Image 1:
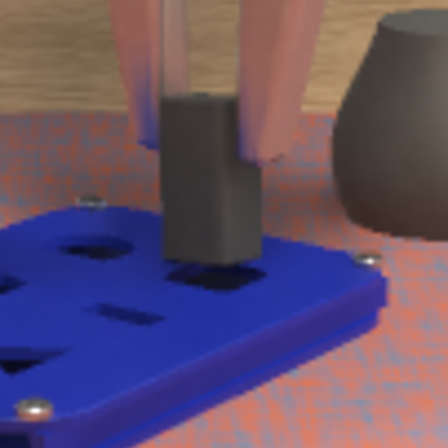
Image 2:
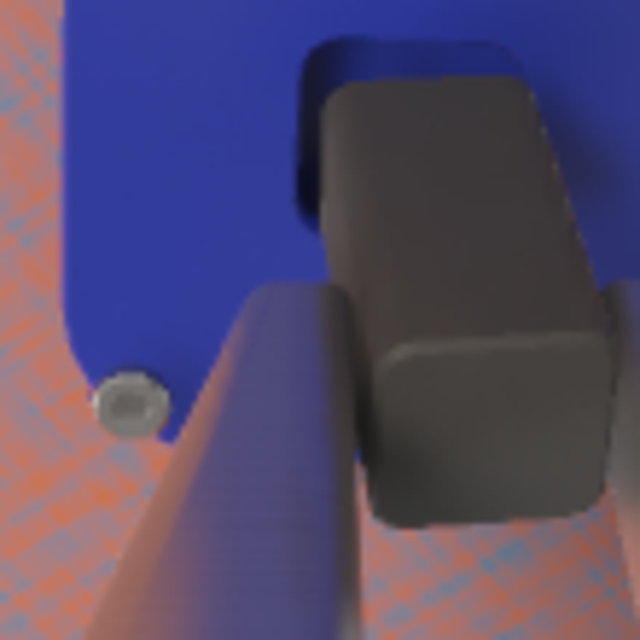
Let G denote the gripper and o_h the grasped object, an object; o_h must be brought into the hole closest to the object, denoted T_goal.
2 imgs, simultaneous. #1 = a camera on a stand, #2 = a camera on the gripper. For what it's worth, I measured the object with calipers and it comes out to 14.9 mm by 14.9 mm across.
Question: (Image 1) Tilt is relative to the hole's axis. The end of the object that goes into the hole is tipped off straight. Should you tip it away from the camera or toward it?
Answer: away

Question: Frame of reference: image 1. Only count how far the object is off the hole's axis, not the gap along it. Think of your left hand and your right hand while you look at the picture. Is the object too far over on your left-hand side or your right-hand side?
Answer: It's too far over on the left-hand side.

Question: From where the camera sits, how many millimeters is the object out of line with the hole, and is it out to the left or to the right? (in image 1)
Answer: 0.8 mm, to the left

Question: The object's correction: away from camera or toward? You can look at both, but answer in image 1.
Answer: Toward the camera.
